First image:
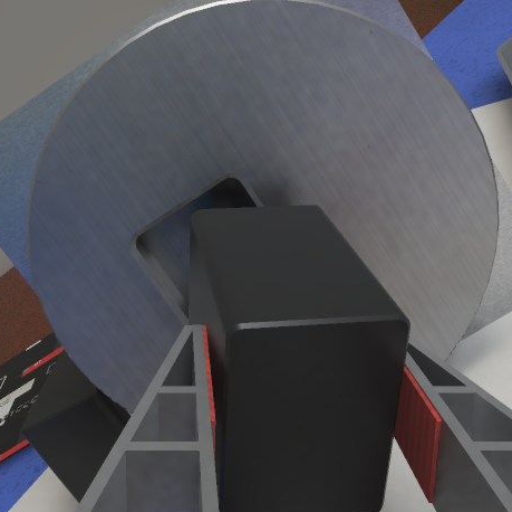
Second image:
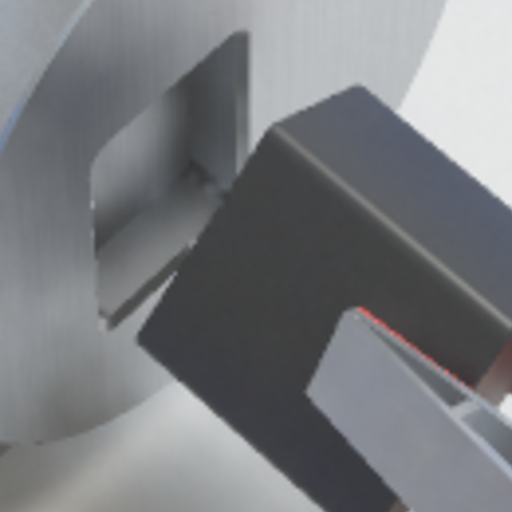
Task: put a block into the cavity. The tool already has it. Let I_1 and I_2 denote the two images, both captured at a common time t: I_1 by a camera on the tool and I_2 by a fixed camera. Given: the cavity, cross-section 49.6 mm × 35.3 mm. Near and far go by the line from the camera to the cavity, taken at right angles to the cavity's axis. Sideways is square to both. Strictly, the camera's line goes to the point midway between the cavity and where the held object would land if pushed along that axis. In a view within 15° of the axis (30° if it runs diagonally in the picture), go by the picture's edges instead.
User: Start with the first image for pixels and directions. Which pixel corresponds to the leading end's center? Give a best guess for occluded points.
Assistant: (253, 290)

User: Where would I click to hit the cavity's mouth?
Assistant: (230, 277)

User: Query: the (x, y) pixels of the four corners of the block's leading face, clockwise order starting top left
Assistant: (192, 210), (321, 205), (306, 360), (189, 368)

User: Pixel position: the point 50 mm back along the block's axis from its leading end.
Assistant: (310, 428)

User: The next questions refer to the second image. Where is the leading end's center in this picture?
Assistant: (247, 210)

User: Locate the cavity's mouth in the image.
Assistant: (173, 183)

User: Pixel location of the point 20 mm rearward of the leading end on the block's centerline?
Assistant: (337, 287)

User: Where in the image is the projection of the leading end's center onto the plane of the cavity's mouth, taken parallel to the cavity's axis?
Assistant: (193, 170)

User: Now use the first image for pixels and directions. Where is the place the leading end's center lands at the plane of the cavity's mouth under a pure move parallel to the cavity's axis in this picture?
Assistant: (247, 272)

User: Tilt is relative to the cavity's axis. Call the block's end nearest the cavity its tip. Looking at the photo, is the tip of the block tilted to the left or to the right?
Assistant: To the left.

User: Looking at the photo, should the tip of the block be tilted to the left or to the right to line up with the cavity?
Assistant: To the right.

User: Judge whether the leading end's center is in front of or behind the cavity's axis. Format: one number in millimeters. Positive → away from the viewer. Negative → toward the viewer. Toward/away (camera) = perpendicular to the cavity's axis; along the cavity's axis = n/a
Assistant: -0.4

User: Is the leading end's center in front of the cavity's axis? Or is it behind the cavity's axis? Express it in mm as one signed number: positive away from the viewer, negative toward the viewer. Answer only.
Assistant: -0.4

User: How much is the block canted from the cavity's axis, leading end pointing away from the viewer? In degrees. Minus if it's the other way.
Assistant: -9

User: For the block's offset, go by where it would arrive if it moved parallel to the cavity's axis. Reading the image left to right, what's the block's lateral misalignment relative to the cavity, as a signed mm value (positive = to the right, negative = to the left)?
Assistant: +5.2 mm

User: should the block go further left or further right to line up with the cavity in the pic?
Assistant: further left

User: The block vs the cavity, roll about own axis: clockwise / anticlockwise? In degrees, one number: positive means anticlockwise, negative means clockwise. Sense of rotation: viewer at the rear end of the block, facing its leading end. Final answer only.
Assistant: -34

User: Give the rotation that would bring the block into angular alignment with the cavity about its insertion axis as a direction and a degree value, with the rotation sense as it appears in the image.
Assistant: anticlockwise 34 deg

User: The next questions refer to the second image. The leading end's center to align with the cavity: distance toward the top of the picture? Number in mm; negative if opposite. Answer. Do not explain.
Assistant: -3.8
